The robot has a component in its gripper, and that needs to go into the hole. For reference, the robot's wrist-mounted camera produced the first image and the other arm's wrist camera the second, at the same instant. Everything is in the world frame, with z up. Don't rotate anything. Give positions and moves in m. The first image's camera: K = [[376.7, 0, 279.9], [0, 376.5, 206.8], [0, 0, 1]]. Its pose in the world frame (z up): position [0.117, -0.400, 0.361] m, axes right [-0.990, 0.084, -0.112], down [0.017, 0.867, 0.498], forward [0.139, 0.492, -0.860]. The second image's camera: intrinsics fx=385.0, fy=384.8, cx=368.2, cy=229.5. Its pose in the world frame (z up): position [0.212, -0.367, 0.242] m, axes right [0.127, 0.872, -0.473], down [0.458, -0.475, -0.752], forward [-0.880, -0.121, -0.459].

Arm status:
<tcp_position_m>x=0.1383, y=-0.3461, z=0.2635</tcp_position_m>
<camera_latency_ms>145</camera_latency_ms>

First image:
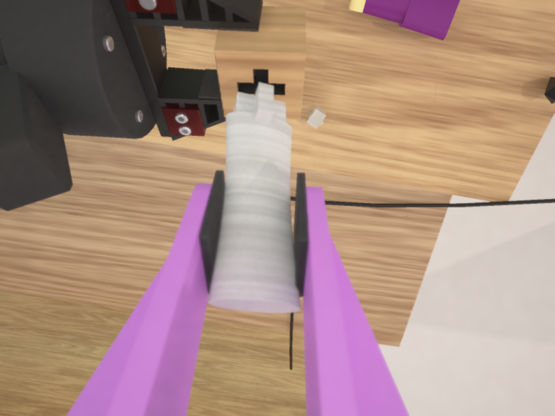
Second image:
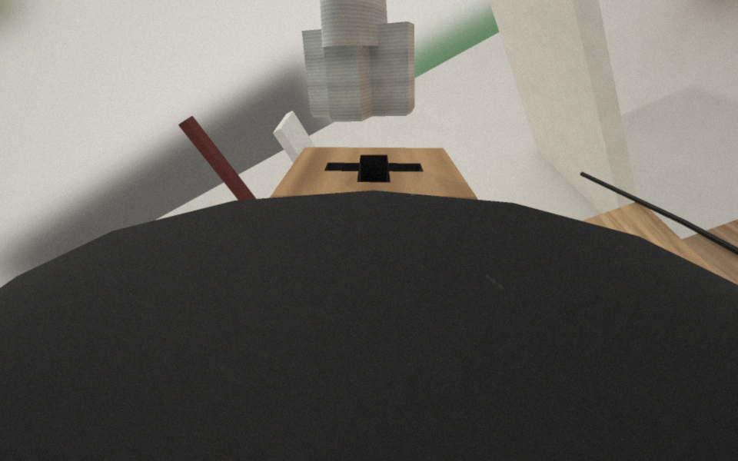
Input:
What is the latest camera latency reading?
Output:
145 ms
